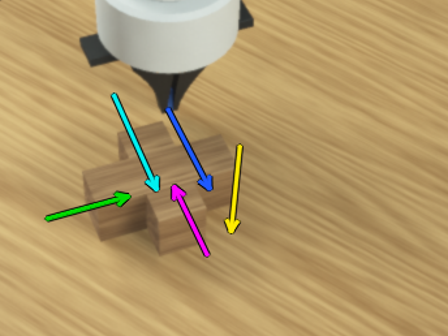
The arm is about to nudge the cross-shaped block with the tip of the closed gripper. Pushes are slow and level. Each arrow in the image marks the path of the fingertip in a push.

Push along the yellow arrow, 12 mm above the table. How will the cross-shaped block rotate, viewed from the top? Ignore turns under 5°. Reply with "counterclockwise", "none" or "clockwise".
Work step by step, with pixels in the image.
The push goes from [239, 146] to [231, 231].
In the image, it goes mostly down.
The center of mass is at [161, 187].
The push's line passes right of the center of mass.
Pushing down, right of the center of mass, turns it clockwise.
Answer: clockwise
